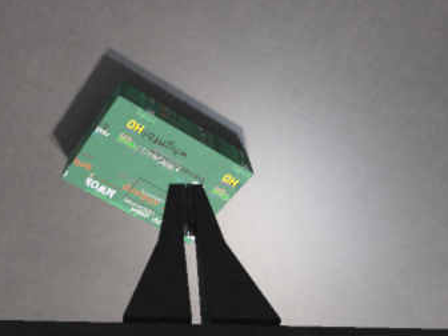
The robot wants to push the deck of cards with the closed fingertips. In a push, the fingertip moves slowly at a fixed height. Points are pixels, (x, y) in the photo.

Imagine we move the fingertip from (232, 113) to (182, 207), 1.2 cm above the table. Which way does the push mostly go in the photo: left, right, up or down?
down

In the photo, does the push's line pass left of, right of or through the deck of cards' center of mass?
Right of it

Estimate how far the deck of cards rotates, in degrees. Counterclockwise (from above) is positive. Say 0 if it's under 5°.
-46
